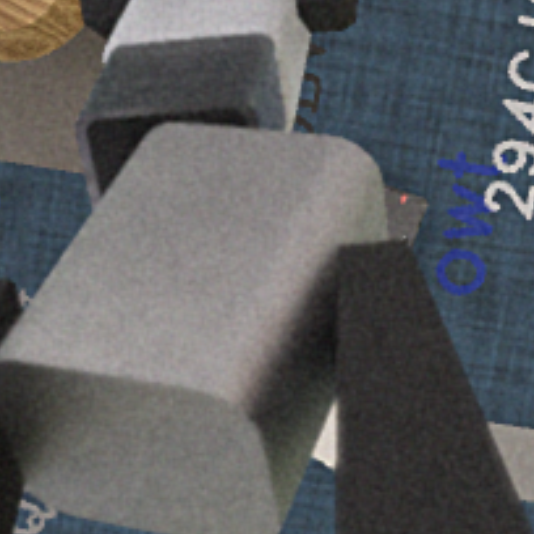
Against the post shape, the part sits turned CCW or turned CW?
CW
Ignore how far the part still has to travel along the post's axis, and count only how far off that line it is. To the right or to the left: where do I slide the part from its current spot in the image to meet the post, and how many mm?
To the left, 9 mm
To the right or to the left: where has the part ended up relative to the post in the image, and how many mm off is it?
To the right, 9 mm
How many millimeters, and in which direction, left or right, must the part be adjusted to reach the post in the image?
9 mm, left
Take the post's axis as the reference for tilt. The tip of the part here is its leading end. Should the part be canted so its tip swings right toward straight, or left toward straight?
Left
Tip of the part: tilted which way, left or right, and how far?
11° to the right
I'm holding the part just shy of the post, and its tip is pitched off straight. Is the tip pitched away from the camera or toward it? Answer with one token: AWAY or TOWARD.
TOWARD
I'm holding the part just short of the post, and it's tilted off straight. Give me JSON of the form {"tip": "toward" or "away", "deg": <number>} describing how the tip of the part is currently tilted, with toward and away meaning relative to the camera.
{"tip": "toward", "deg": 12}
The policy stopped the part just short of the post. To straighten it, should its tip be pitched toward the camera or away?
Its tip should be pitched away from the camera.
